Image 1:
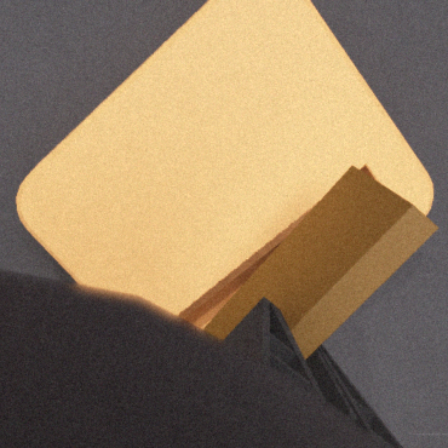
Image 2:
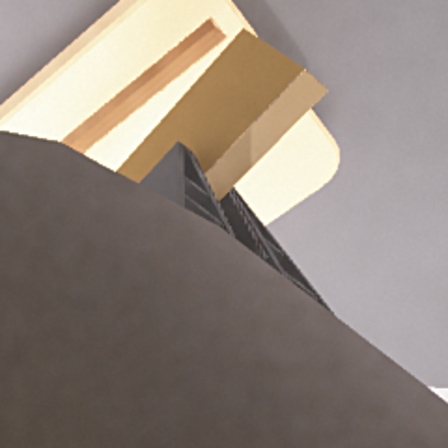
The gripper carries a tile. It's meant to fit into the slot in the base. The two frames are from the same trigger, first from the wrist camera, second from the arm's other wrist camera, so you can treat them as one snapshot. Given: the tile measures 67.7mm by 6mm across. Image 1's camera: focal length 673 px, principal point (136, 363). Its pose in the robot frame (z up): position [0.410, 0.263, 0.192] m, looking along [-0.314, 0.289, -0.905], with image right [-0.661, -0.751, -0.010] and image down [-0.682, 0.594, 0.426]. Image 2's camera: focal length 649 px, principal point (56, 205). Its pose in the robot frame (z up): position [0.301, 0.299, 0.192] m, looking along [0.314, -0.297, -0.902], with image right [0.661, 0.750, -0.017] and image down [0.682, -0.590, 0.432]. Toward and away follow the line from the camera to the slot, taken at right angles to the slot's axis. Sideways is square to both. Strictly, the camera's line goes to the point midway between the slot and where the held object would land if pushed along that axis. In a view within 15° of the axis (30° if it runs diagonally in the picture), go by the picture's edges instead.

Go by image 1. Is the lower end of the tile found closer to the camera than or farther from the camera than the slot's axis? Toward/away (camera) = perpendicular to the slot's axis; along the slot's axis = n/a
Closer
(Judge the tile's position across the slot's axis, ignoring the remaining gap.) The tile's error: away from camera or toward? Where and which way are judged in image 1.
Toward the camera.
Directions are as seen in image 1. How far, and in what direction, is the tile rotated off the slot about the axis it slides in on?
10 degrees counterclockwise
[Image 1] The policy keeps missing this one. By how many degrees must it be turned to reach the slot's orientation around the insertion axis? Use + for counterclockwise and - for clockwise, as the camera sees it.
-10°
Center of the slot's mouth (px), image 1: (262, 264)
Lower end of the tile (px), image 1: (252, 292)
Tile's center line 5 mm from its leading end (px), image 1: (255, 300)
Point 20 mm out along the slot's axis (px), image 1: (275, 289)
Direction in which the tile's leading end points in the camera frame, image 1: [0.04, -0.43, 0.90]
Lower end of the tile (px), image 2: (150, 149)
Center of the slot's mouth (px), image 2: (115, 111)
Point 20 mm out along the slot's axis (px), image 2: (121, 135)
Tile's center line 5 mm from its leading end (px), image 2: (153, 156)
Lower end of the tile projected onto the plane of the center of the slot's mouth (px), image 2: (139, 115)
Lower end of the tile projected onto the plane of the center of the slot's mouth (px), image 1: (237, 259)
